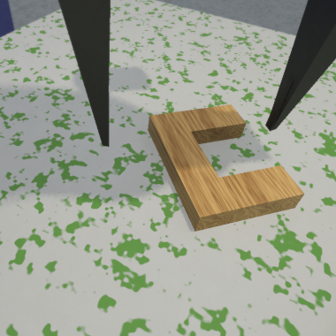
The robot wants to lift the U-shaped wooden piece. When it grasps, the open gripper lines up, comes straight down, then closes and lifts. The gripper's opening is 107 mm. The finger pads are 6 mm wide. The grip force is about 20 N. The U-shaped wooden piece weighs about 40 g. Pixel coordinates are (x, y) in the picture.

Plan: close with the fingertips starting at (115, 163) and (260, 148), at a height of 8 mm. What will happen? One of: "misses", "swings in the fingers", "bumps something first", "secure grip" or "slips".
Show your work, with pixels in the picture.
Way in: clear.
The fingers overlap it by 7 mm from their tips.
Width at the pads: 23 mm
Once gripped, the pads press on it head-on.
Weight: about 40 g
Center of mass: (208, 159), 19 mm horizontally from the middle of where it's gripped
The pads can hold that.
Answer: secure grip
